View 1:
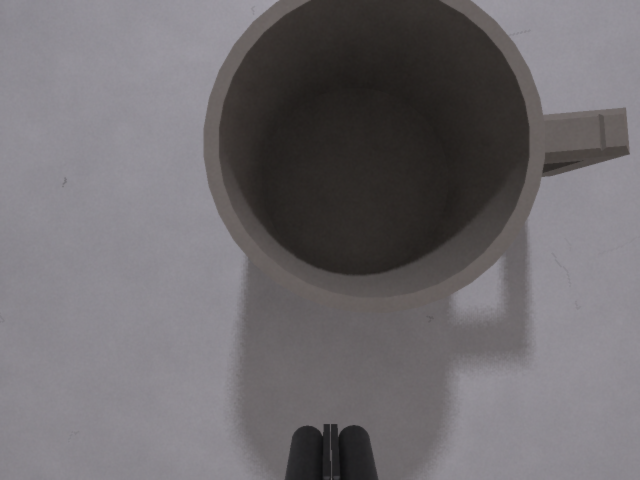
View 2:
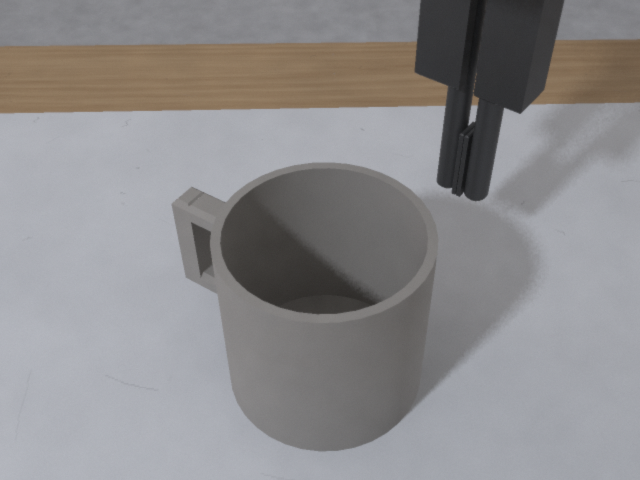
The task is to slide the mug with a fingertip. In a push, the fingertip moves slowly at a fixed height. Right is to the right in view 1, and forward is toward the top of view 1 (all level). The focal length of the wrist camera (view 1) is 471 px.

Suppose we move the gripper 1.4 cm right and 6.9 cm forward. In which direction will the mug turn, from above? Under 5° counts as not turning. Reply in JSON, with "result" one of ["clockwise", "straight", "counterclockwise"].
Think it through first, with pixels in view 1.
The push goes from [330, 441] to [378, 207].
In view 1, it goes mostly up.
The center of mass is at [378, 168]. Projected to the push's height, it's at [383, 162].
The push's line passes through the center of mass.
Pushing up, through the center of mass, slides it with almost no turn.
Answer: {"result": "straight"}

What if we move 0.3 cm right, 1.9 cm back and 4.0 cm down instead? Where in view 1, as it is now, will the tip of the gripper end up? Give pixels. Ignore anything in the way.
[337, 447]

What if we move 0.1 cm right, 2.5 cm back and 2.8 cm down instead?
[331, 478]
